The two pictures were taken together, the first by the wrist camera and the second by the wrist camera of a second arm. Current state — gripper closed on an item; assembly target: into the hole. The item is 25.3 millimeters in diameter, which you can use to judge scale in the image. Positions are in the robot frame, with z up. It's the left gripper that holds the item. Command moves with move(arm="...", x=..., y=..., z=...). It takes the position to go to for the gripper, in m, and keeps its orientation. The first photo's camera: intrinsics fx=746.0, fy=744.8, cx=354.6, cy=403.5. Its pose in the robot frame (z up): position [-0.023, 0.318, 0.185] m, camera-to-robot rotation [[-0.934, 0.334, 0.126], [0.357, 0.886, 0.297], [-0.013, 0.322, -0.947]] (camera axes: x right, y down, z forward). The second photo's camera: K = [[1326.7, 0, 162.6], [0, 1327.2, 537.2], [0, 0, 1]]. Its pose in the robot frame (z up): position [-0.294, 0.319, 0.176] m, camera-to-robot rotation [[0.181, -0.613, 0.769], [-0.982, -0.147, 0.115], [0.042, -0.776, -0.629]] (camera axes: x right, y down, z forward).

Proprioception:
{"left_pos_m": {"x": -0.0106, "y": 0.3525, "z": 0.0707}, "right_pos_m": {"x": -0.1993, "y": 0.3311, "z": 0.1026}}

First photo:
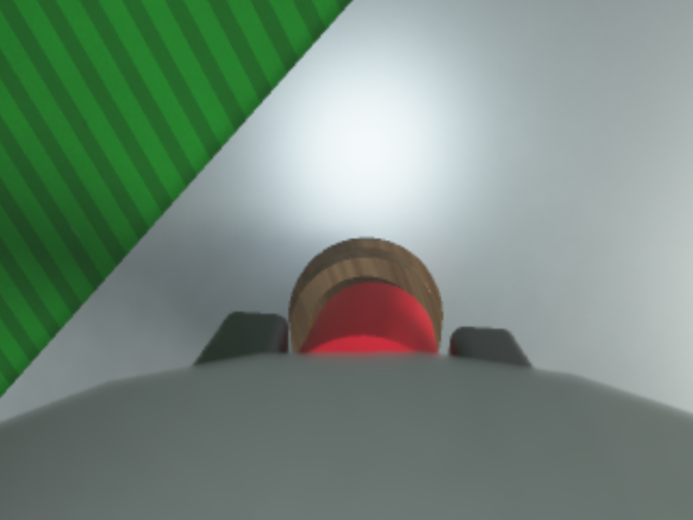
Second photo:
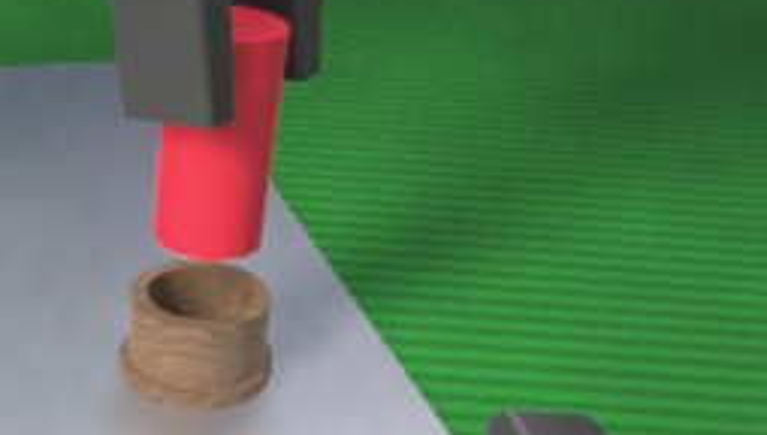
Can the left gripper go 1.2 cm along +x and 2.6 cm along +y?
move(arm="left", x=0.0014, y=0.3785, z=0.0707)
